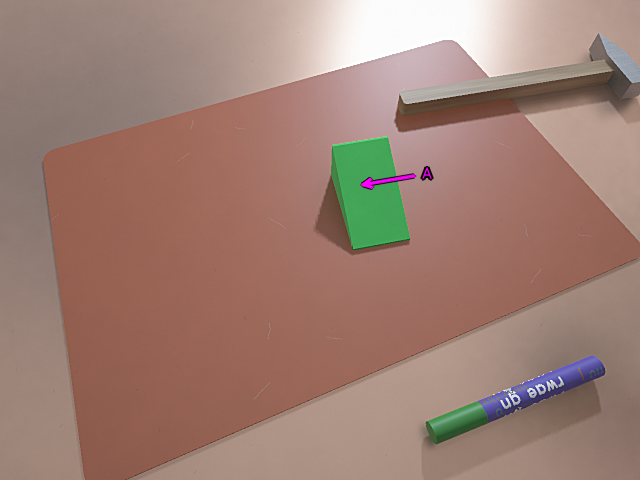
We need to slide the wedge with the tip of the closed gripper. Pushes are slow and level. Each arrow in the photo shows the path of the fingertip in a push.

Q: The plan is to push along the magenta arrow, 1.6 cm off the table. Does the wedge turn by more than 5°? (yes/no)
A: no
